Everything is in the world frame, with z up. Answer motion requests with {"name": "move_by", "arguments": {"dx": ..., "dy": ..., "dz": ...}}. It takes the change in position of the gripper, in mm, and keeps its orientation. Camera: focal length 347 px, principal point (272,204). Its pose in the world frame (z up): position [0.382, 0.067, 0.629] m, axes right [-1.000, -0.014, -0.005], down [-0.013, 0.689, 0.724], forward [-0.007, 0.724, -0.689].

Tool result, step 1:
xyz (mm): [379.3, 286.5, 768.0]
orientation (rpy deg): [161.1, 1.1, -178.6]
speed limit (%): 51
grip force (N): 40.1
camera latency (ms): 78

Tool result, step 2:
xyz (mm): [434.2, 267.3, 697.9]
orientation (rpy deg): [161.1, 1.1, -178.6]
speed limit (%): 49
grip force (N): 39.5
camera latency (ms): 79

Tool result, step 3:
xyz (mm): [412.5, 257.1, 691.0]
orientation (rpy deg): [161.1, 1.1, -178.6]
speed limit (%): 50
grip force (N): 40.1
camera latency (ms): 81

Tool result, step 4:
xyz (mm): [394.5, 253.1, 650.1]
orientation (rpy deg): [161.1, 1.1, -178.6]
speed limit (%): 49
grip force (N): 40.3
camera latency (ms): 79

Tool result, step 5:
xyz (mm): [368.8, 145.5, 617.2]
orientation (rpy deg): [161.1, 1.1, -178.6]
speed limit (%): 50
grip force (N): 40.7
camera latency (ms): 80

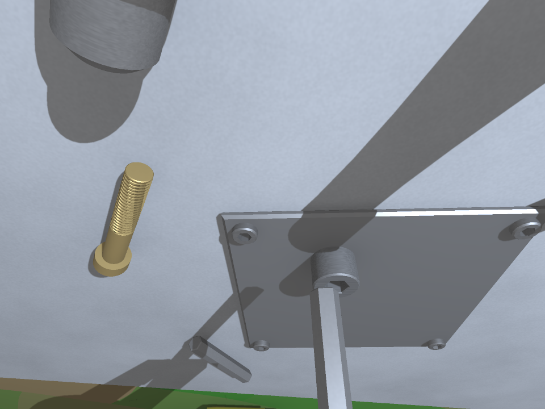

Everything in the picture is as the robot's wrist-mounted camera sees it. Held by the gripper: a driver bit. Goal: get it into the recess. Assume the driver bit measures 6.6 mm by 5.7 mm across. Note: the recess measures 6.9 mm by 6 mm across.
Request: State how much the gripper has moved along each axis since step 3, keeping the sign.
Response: [-43.7, -111.6, -73.8]
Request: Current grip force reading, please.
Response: 40.7 N
